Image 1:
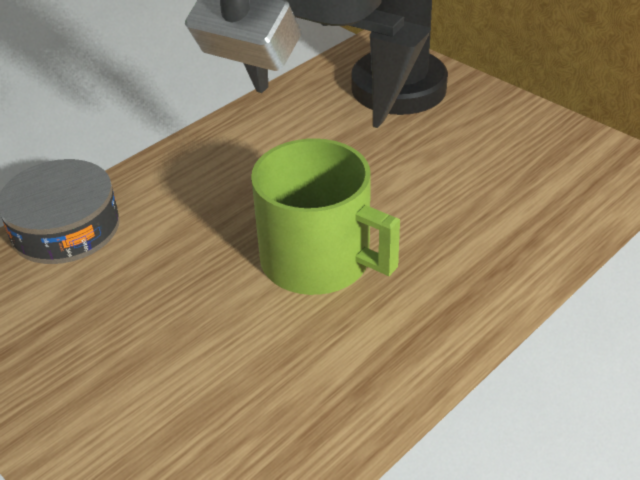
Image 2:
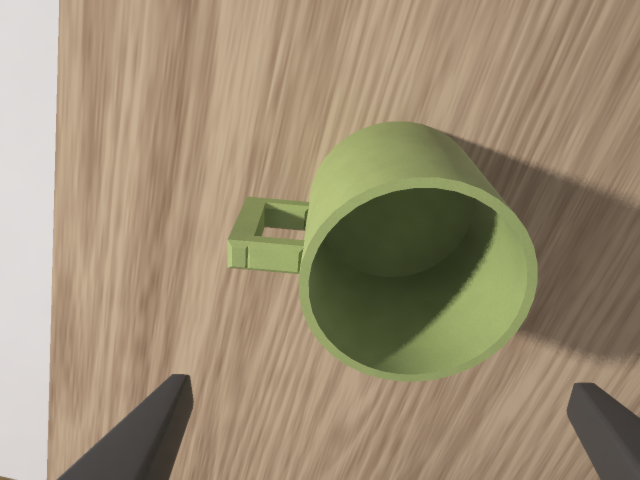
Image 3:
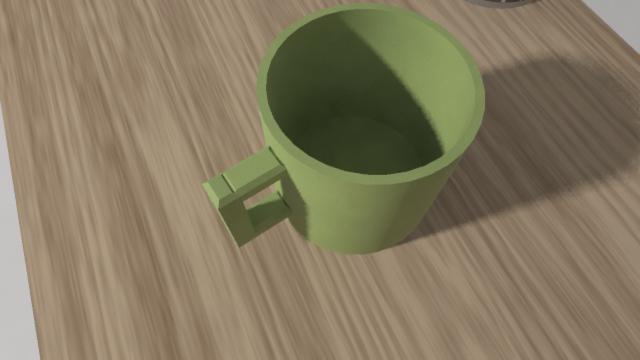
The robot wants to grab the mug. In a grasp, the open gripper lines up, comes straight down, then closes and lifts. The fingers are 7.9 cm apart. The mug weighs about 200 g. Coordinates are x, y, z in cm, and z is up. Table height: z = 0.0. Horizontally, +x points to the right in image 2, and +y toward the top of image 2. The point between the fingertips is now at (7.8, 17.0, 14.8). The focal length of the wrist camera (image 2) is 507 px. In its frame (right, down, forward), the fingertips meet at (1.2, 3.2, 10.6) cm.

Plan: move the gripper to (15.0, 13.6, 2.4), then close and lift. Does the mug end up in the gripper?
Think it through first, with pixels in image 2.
Open fingertips: (426, 259) and (601, 261)
Their height above the table: 2.4 cm
Way in: clear.
The fingers overlap it by 5.4 cm from their tips.
Width at the pads: 0.5 cm
Once gripped, the pads press on it head-on.
Weight: about 200 g
Center of mass: (387, 232), 4.5 cm horizontally from the middle of where it's gripped
The pads can hold that.
Answer: Yes

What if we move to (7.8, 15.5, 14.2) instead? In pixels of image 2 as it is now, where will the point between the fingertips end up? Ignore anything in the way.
(373, 423)

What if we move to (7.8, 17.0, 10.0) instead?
(366, 276)
